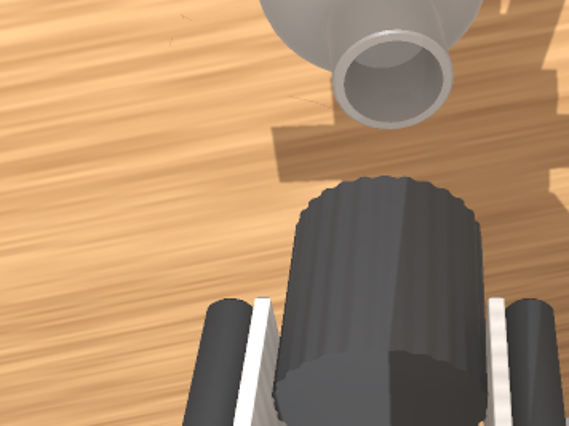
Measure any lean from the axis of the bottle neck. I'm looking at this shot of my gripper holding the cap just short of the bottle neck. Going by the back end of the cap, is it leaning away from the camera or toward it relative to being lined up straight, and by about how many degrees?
Away from the camera, 5°

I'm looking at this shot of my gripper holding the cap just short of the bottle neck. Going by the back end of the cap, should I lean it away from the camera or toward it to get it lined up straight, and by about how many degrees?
Toward the camera, 5°

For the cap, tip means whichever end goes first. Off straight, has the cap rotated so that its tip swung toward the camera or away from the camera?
Toward the camera

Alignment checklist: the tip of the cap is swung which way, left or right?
right

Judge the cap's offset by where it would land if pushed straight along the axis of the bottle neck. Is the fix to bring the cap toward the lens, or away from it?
Toward the lens, 6 mm.

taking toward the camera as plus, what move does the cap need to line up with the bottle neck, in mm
+6 mm

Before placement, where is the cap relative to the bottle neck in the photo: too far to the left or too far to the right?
It's too far to the left.

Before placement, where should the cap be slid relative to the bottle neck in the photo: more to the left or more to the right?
It should be slid more to the right.
